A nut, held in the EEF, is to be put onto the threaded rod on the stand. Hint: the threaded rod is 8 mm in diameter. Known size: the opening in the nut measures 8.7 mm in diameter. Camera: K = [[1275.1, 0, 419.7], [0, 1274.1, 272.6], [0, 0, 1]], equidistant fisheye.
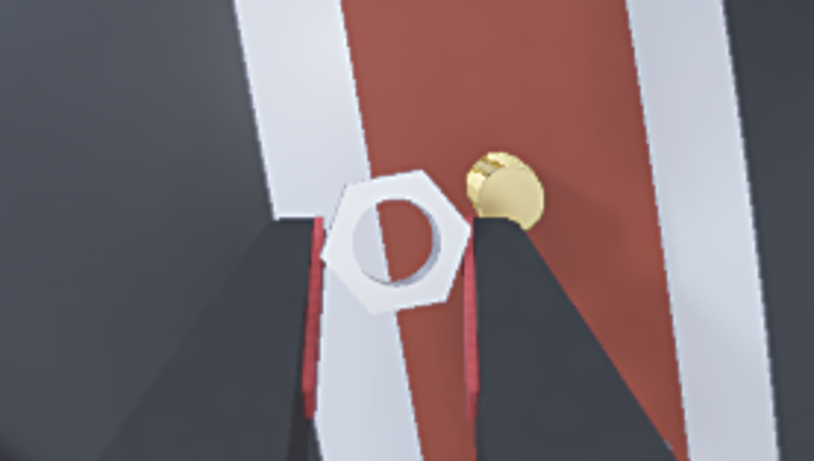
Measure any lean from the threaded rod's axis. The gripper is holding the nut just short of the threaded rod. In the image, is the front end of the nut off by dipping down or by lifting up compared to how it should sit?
down
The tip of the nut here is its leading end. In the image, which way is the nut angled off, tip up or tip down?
Tip down
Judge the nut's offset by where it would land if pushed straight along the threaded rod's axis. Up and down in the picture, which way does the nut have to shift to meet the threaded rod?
Up
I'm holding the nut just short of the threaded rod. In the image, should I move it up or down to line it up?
up
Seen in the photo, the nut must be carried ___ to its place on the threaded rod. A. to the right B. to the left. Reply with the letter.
A
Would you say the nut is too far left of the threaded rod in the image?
Yes
